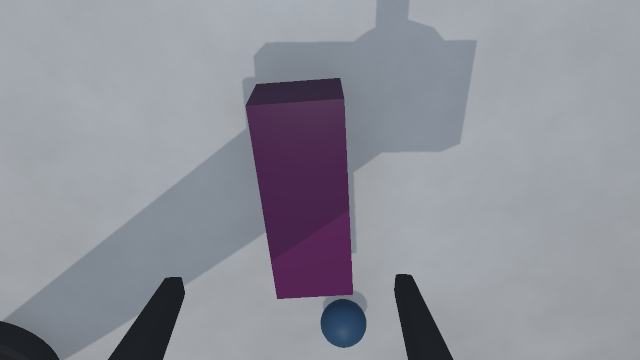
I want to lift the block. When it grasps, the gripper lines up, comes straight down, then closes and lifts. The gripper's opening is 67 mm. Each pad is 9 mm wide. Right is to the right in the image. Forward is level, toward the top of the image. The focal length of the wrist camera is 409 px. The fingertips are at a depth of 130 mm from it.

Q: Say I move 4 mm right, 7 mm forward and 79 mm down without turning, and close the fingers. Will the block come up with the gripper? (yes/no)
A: no

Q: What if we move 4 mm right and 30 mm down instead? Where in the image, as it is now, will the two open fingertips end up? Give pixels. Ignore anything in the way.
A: (215, 230) and (390, 227)

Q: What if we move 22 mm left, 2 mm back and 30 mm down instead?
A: (148, 234) and (323, 232)

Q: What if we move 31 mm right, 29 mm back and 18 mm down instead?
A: (287, 308) and (459, 306)

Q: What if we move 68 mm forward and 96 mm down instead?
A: (221, 18) and (371, 16)

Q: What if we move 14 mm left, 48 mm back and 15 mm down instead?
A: (177, 350) and (343, 348)

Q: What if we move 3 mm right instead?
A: (194, 285) and (405, 282)

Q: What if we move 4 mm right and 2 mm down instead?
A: (198, 280) and (406, 278)
